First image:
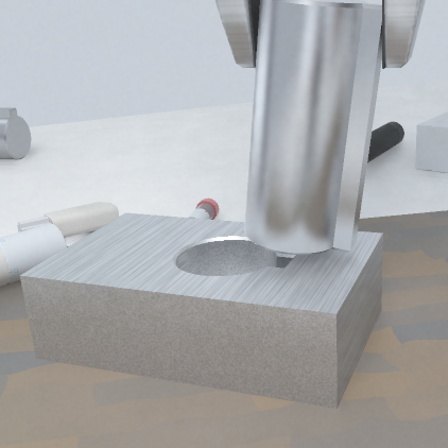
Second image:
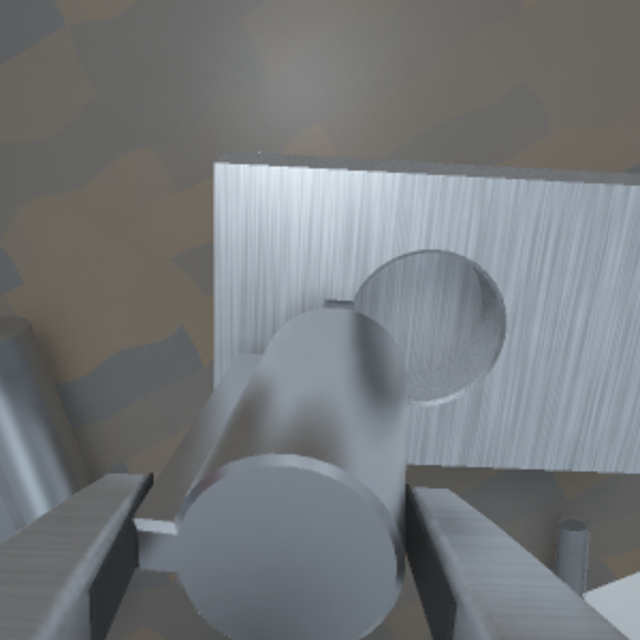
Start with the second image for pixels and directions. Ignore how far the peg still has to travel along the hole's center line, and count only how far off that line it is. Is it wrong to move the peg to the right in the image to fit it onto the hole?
No
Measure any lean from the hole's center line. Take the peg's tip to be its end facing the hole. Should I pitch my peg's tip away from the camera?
No.
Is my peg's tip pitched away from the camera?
Yes.
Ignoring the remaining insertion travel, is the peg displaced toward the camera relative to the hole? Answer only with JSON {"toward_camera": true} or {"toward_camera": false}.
{"toward_camera": false}
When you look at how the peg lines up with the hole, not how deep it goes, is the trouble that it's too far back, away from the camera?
Yes
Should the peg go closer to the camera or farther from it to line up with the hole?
Closer
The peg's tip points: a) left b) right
b
